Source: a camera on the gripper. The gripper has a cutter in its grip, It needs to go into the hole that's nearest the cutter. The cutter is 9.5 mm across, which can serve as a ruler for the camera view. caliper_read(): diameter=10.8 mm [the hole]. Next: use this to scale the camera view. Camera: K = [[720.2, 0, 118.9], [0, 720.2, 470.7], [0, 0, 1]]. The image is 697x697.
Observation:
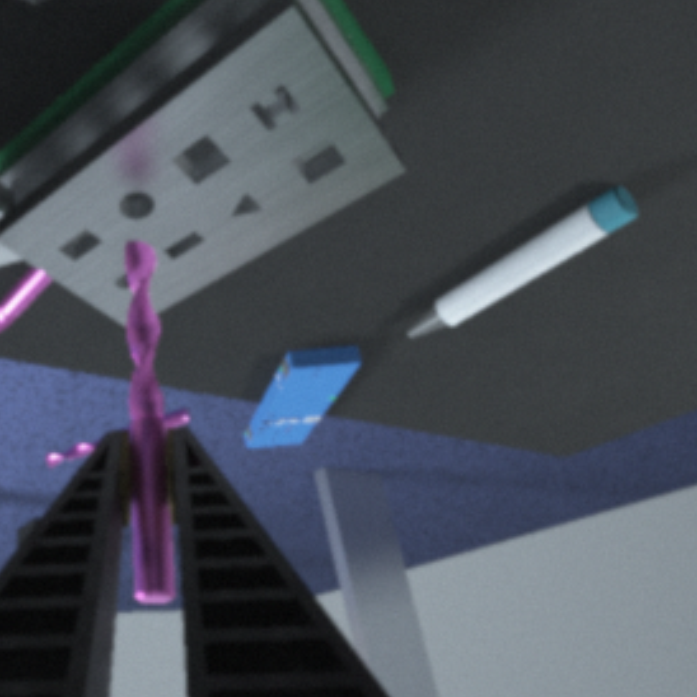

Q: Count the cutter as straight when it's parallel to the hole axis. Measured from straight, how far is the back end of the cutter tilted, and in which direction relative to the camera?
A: 3°, away from the camera

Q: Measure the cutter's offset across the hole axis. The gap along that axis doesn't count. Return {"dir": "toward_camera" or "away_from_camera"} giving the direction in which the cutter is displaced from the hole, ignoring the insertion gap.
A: {"dir": "away_from_camera"}

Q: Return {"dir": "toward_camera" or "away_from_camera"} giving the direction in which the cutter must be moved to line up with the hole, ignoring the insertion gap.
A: {"dir": "toward_camera"}
